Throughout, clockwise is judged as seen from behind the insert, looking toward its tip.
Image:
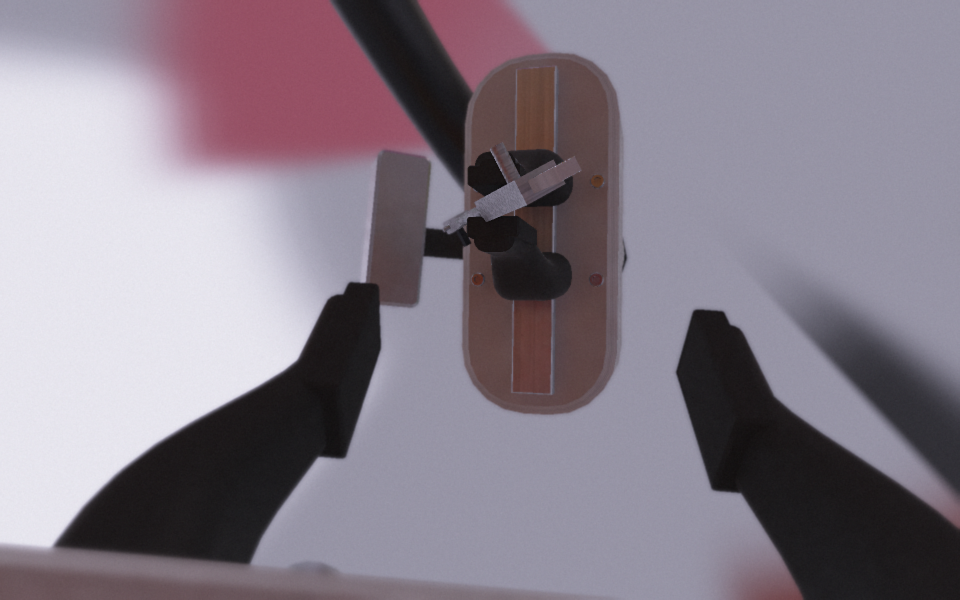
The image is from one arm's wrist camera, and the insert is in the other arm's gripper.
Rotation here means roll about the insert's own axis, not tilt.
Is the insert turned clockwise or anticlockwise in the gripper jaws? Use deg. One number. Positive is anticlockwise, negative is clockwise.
-30
